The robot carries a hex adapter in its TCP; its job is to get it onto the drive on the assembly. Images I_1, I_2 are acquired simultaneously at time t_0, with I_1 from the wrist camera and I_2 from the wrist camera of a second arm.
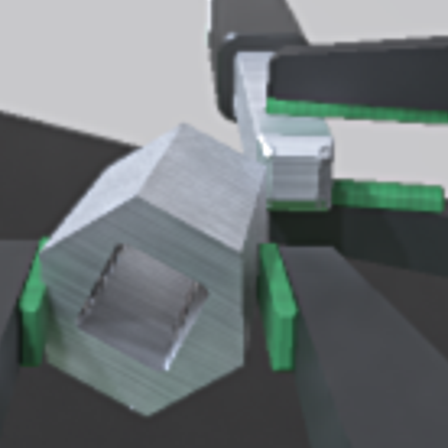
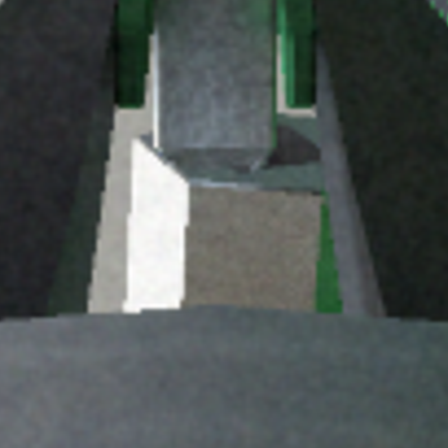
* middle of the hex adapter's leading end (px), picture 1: (188, 211)
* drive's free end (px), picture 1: (295, 178)
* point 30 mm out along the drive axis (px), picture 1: (323, 266)
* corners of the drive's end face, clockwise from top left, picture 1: (264, 146), (329, 147), (325, 209), (261, 207)
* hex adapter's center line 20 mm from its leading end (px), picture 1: (165, 259)
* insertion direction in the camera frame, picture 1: [0.02, -0.33, 0.94]
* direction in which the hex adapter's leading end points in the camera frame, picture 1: [0.15, -0.27, 0.95]
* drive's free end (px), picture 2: (215, 160)
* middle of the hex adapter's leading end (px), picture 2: (260, 146)
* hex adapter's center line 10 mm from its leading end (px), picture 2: (253, 252)
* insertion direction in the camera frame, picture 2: [0.00, -0.99, -0.10]
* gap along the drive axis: 1.7 mm
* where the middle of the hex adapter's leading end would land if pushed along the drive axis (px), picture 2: (260, 127)
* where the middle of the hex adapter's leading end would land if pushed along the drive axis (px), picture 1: (187, 207)

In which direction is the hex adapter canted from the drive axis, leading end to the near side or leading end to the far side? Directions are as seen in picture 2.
near side

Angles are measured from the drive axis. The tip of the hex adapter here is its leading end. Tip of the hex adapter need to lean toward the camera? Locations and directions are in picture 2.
No

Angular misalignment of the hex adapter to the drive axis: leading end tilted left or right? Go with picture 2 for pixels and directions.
right

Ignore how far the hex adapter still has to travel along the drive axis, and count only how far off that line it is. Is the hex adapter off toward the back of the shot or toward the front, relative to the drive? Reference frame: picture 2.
Toward the back

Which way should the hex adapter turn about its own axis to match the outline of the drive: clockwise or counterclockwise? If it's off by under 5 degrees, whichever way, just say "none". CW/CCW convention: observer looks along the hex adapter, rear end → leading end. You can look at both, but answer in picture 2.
counterclockwise

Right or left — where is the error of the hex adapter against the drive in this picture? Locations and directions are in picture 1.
Left

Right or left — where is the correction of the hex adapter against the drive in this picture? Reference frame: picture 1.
Right
